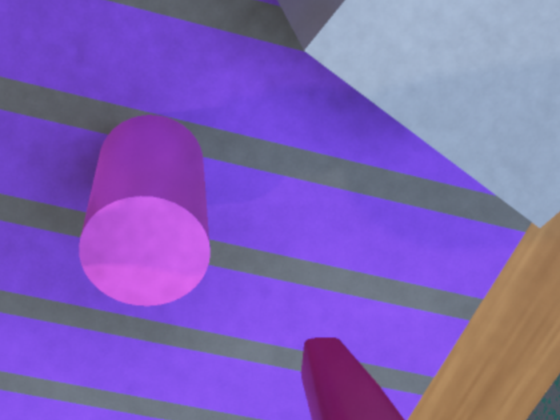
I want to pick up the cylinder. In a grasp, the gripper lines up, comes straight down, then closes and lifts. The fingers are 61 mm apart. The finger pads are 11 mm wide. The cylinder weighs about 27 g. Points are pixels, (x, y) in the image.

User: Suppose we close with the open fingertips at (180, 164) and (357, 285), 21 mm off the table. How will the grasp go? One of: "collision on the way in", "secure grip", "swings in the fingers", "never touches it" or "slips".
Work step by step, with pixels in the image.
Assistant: Way in: a finger hits the cylinder at (175, 202).
Answer: collision on the way in
